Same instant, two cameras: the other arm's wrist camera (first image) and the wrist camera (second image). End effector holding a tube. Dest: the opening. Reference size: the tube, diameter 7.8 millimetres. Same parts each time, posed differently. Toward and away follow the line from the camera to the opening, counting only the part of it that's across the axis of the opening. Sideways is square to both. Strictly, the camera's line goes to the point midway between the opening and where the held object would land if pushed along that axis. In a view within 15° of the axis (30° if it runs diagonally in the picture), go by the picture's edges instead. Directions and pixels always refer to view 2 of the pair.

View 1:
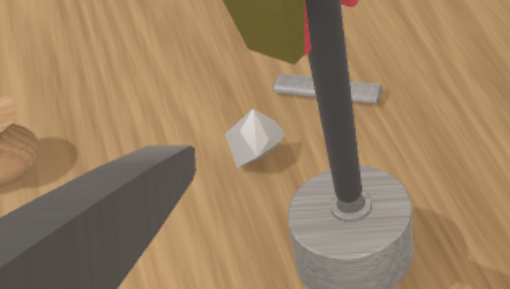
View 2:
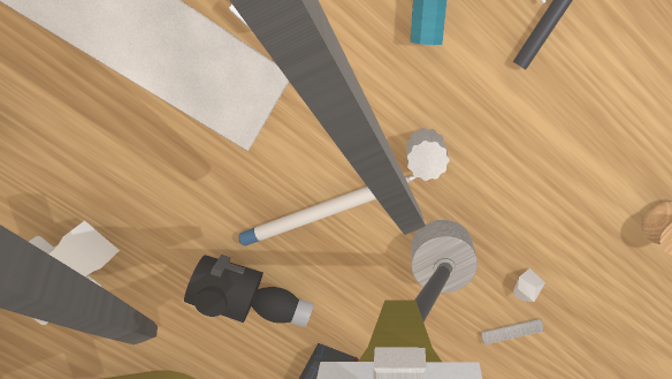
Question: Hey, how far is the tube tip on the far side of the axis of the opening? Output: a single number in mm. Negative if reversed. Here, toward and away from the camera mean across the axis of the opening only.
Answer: -4.0
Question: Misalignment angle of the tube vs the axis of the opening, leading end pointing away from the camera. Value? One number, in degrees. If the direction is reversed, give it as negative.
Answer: 22
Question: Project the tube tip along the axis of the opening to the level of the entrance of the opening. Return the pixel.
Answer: [441, 263]
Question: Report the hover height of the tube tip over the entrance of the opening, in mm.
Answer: 10.1 mm

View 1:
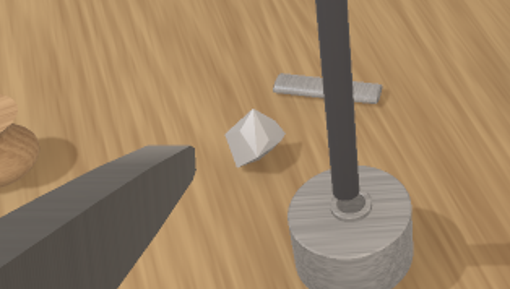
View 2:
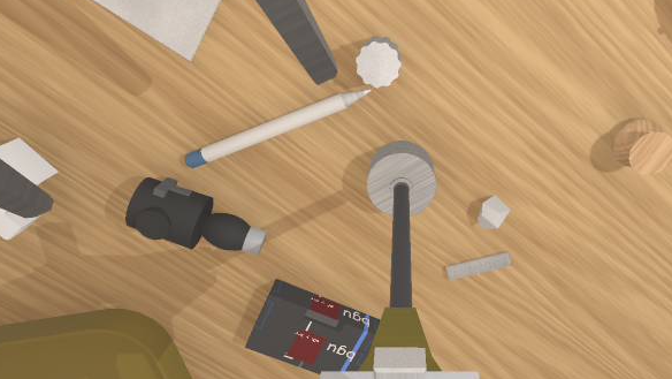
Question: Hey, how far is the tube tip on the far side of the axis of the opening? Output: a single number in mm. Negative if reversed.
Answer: -2.0
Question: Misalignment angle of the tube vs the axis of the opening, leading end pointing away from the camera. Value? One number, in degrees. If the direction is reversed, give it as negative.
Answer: -2
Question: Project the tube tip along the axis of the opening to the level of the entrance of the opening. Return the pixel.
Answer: [401, 186]
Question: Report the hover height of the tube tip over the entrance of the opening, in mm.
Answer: 6.9 mm

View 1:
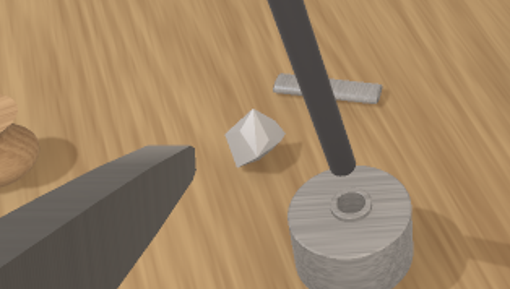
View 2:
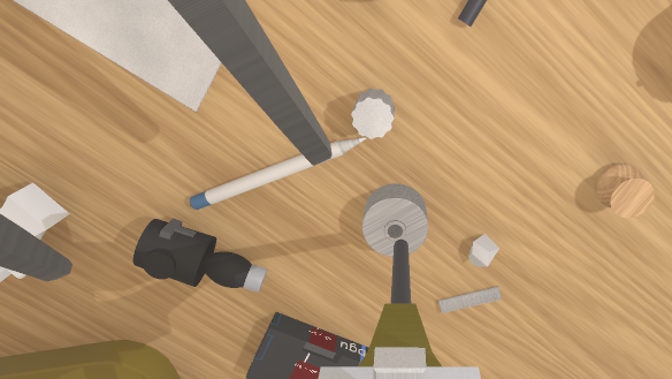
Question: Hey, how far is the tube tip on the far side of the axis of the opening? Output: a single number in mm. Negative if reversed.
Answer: 2.4
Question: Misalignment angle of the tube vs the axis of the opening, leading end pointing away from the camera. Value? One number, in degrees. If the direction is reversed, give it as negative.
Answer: 13
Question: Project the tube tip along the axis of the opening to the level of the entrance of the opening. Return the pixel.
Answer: [401, 235]
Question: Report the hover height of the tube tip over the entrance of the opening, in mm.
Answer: 12.0 mm

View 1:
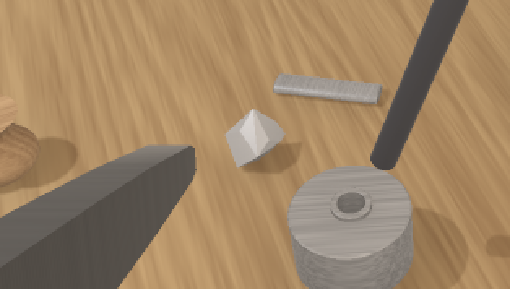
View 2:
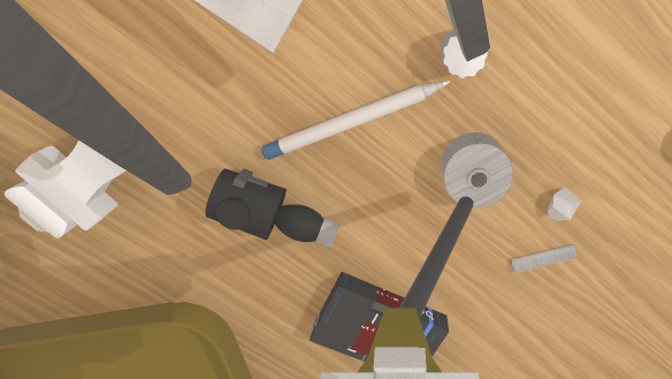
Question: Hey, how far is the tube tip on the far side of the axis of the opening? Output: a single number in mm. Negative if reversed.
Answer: 2.9
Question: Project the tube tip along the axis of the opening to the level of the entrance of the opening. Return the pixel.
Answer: [462, 191]
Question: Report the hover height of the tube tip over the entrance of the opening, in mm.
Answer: 16.0 mm

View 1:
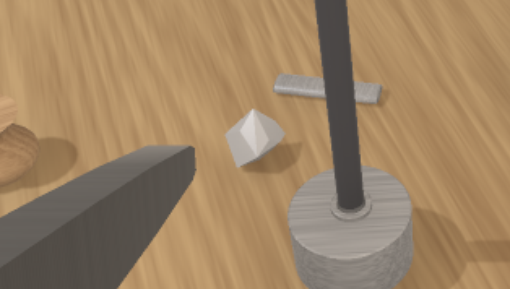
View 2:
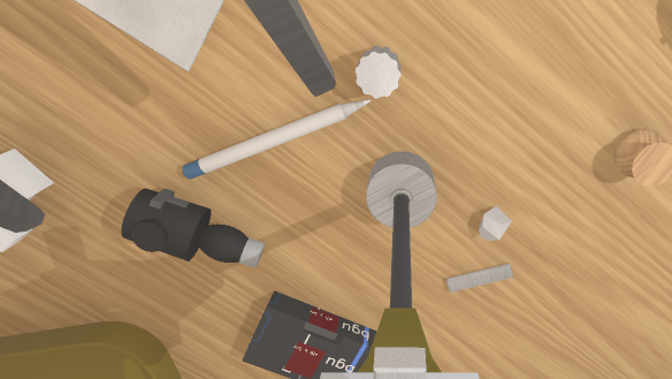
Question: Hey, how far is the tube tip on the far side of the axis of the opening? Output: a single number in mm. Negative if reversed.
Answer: 0.0
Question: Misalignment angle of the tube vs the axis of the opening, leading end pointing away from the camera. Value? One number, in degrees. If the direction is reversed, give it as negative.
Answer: 0
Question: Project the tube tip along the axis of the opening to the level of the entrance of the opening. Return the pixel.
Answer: [401, 201]
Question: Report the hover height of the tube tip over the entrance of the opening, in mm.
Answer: 1.1 mm
